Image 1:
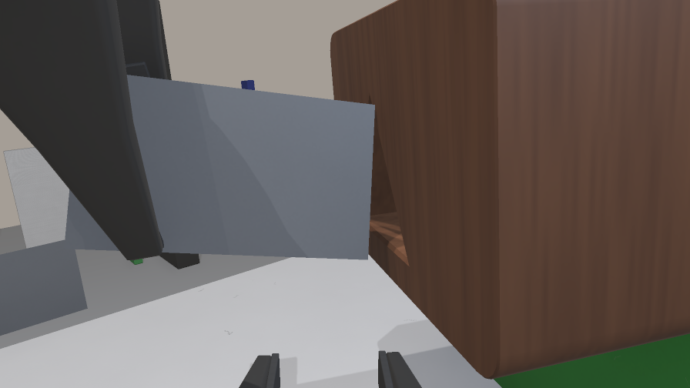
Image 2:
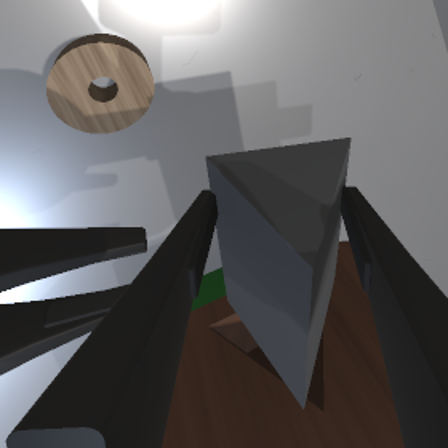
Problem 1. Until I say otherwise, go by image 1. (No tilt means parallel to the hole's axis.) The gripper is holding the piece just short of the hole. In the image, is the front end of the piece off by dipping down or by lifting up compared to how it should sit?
down

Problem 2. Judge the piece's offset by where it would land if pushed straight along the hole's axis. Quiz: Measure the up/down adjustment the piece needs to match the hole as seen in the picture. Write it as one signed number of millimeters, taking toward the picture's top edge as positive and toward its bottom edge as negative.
-3 mm

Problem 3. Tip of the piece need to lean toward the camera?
Yes

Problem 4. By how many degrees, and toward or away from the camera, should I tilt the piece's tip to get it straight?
2.6 degrees, toward the camera.
